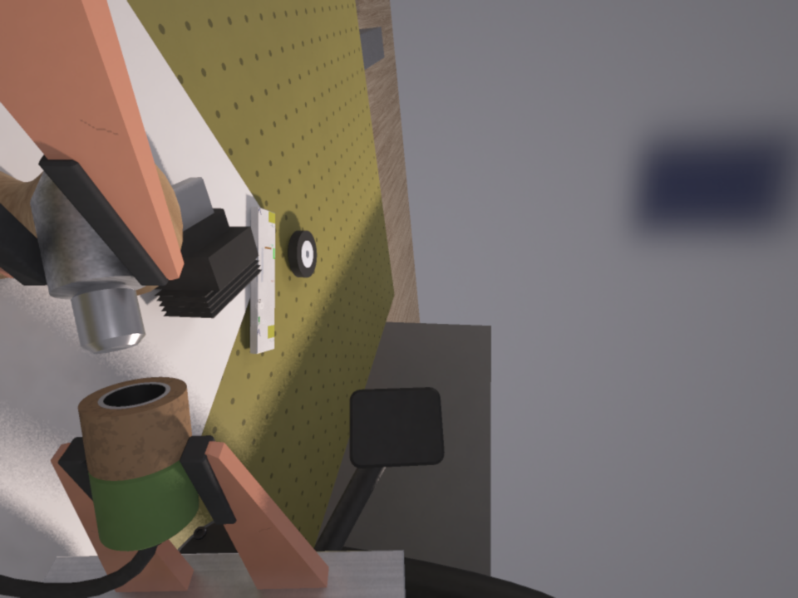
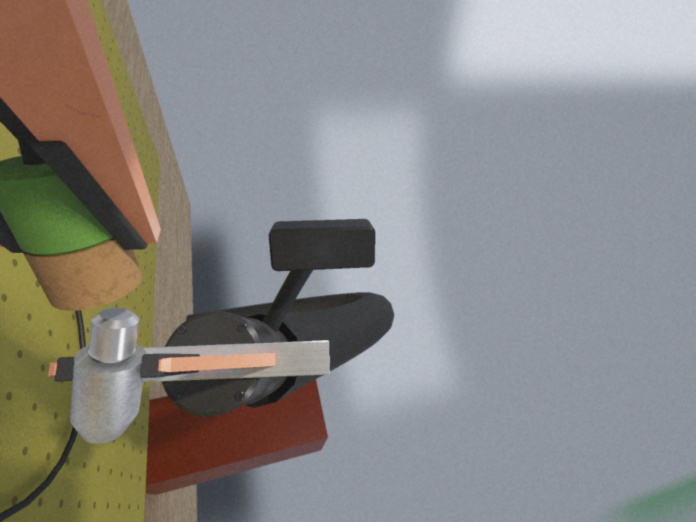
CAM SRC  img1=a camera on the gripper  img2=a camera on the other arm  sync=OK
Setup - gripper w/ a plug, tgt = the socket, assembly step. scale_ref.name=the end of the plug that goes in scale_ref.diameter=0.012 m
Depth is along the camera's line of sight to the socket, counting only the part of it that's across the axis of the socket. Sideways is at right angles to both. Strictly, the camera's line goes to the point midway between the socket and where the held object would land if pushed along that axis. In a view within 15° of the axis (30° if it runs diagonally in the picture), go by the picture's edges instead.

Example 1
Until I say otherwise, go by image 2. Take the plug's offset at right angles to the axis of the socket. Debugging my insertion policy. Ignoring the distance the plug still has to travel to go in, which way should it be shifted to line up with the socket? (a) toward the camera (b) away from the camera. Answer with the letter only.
a

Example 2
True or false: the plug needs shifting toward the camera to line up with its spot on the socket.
True

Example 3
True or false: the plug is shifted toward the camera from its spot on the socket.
False

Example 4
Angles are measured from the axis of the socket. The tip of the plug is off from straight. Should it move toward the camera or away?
toward

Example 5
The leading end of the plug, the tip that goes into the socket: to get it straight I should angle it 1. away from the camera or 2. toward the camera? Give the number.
2

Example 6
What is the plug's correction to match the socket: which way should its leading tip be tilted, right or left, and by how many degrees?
Left, 22 degrees

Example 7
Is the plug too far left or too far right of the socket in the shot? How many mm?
Right, 1.4 mm
